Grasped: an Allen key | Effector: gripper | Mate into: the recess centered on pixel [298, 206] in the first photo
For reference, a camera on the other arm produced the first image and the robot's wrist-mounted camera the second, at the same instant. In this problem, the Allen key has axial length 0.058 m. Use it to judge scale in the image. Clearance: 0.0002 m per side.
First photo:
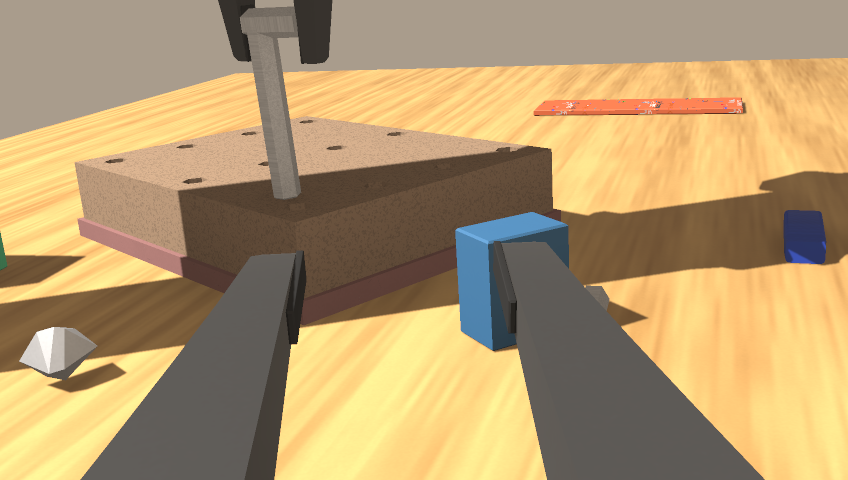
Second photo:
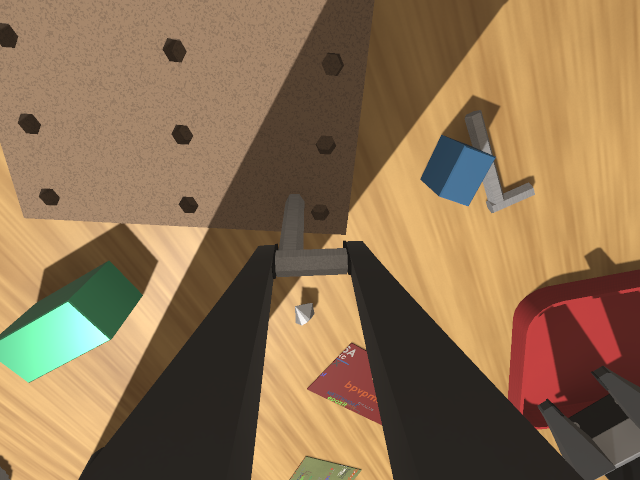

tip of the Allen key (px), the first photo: (288, 196)
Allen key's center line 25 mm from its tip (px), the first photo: (275, 118)
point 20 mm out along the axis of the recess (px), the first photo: (291, 141)
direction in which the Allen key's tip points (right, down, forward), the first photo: [0.11, 0.94, 0.32]
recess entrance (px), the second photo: (320, 212)
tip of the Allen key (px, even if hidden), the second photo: (295, 201)
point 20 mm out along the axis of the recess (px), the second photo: (322, 229)
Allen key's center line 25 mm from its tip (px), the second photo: (293, 224)
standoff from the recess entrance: 0.3 mm
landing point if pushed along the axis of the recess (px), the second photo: (295, 201)
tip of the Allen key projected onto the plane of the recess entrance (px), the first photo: (288, 197)
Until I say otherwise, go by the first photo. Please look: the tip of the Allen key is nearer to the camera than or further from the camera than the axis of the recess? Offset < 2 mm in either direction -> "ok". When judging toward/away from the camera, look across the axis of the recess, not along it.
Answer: further
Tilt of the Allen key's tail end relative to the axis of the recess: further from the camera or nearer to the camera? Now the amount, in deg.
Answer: 1° nearer
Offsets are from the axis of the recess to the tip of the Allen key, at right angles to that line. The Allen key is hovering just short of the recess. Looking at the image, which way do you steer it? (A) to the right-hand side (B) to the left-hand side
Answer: A
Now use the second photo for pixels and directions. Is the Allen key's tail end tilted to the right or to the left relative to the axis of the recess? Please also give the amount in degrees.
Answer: 1° left
